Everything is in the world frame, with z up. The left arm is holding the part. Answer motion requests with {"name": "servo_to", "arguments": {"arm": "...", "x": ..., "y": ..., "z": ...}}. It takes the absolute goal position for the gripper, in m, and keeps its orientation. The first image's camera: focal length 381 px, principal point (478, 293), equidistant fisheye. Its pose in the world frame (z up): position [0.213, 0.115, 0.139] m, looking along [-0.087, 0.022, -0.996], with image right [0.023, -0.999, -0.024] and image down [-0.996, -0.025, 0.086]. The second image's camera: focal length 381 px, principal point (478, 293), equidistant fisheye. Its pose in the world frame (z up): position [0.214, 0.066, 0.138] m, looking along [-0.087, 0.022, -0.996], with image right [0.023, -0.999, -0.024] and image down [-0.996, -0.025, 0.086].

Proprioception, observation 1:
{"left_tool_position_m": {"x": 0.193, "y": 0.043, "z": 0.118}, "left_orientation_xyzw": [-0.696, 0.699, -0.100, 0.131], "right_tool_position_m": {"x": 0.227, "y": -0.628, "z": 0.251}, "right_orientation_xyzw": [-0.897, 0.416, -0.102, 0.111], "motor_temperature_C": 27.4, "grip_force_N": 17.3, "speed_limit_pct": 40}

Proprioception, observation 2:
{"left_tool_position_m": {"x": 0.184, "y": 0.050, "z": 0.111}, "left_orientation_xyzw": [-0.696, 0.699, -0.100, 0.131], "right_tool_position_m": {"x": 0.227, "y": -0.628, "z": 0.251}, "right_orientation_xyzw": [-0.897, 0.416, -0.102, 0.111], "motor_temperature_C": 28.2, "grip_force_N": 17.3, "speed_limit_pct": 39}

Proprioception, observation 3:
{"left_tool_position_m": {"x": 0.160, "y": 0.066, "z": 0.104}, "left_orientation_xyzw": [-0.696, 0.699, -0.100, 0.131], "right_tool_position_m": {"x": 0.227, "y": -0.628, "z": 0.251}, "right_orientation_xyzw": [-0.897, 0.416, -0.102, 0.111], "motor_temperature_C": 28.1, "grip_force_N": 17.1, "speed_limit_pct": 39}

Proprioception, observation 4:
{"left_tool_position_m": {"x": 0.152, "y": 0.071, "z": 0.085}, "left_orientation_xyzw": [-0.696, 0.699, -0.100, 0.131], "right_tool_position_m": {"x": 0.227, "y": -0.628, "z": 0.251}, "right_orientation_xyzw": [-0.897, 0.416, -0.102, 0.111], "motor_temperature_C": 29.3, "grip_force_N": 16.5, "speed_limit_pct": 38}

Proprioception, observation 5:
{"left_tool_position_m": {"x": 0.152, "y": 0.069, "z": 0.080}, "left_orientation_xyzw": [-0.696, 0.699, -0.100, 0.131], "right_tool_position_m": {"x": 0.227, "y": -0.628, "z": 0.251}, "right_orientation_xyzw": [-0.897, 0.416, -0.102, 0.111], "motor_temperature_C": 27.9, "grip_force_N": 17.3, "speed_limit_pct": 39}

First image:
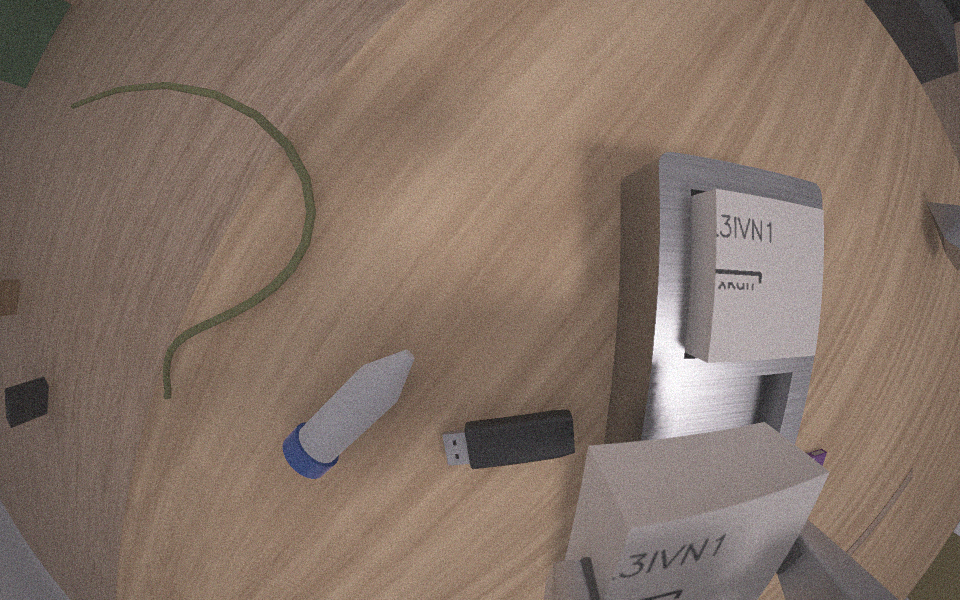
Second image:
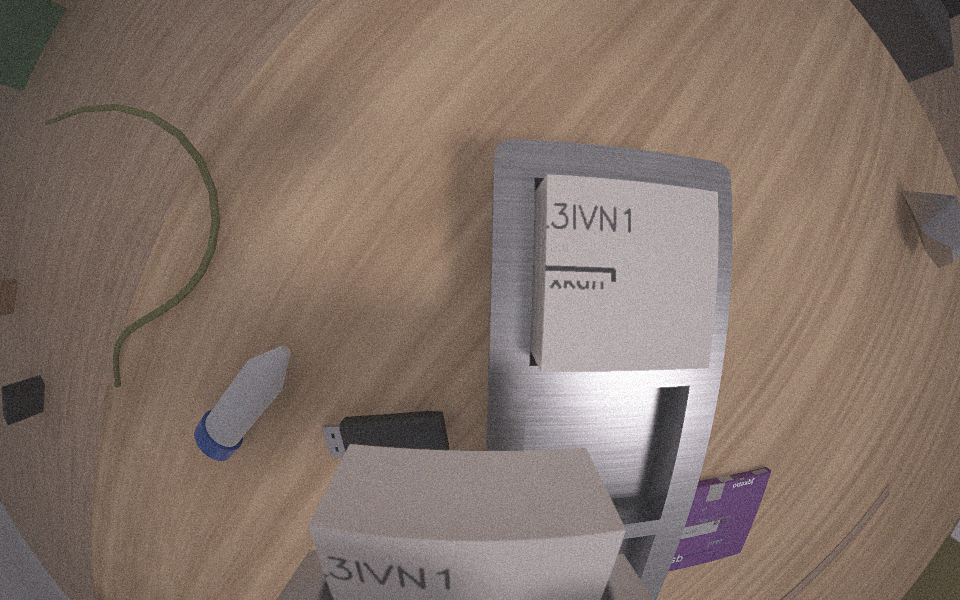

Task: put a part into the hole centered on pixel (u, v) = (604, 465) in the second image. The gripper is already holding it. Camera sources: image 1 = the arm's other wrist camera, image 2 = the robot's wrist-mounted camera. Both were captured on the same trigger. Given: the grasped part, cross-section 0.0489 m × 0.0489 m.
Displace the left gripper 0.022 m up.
{"name": "servo_to", "arguments": {"arm": "left", "x": 0.152, "y": 0.069, "z": 0.102}}
